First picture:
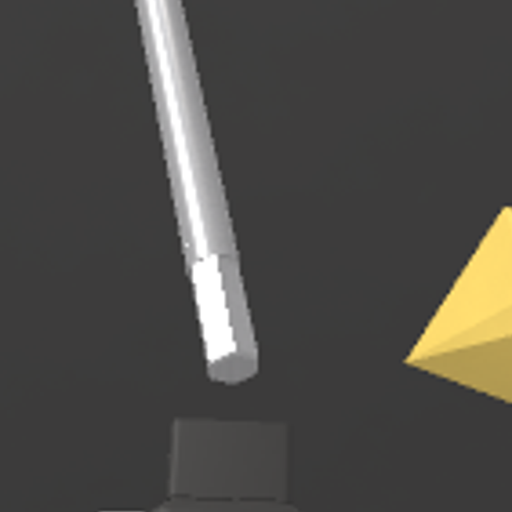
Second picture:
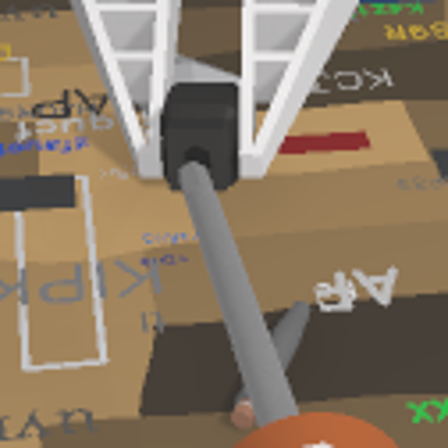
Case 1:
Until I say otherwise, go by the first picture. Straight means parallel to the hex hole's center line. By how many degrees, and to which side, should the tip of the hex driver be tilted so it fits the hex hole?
11° to the left

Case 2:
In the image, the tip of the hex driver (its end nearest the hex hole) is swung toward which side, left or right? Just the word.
right

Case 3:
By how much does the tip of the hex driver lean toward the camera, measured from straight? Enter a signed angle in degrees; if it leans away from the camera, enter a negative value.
4°

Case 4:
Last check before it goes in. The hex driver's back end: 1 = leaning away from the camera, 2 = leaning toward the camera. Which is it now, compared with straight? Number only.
1
